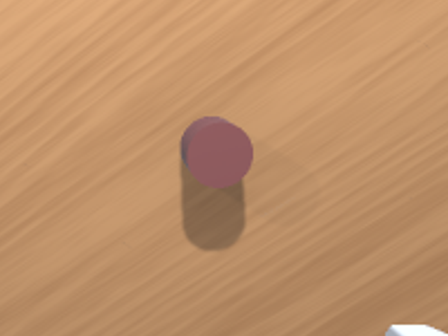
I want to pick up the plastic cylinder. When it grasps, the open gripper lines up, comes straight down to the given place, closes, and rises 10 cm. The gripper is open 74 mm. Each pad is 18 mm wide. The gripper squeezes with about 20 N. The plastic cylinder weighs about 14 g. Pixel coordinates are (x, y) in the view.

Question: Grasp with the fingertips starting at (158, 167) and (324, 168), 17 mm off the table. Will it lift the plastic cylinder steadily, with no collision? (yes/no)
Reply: yes
